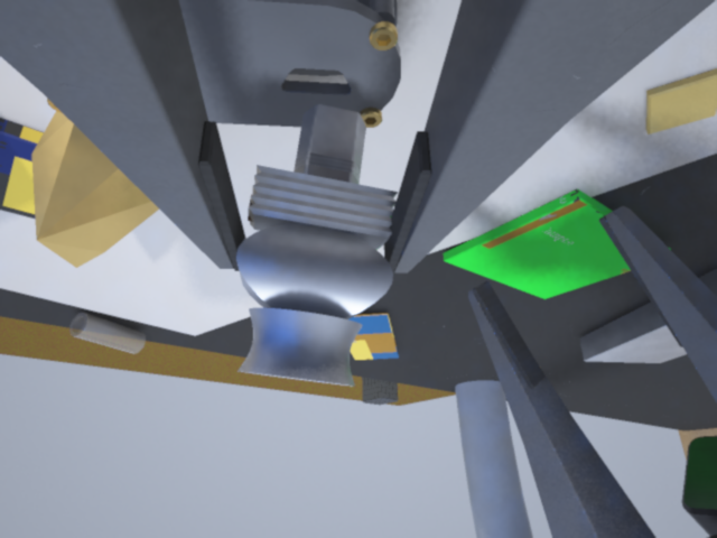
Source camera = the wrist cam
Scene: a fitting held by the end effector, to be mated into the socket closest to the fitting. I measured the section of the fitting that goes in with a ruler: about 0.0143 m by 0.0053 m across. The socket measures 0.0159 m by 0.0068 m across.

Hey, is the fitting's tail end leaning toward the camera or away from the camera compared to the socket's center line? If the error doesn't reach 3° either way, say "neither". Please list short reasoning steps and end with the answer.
If it were straight, the fitting would be seen about 48° from end-on
It's seen about 59° from end-on
Its tail end leans 59 - 48 = 11° away from the camera, so its tip points toward the camera
Final answer: away

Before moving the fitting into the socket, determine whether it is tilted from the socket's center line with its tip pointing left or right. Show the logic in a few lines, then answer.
Tip at [336, 114]
50 mm back along its center line: [302, 341]
If it were straight, that would be at [336, 334]
The difference has a component of 33.8 px left
At about 5.4 px/mm, that's 33.8 / 5.4 = 6.3 mm
Its tail end leans asin(6.3 / 50) = 7° that way, so its tip points right
Final answer: right

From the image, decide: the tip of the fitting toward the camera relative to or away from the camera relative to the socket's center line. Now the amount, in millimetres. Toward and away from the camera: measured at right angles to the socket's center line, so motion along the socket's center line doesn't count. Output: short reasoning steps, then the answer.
Tip at [336, 114], socket at [316, 81]
Gap along the axis ≈ 8.9 mm
Pushed straight in, it lands at [336, 83]
Its miss has a component of 1.0 px away from the camera
Scale that way ≈ 3.36 px/mm
Offset = 1.0 / 3.36 = 0.3 mm
Final answer: 0.3 mm away

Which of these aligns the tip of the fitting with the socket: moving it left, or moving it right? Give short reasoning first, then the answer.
Tip at [336, 114], socket at [316, 81]
Gap along the axis ≈ 8.9 mm
Pushed straight in, it lands at [336, 83]
Its miss has a component of 20.2 px right
Scale that way ≈ 4.44 px/mm
Offset = 20.2 / 4.44 = 4.5 mm
Final answer: left

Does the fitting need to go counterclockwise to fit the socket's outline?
Yes

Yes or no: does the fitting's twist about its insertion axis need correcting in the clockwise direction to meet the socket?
No
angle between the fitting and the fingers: 100°
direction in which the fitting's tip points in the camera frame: [0.12, -0.96, 0.24]
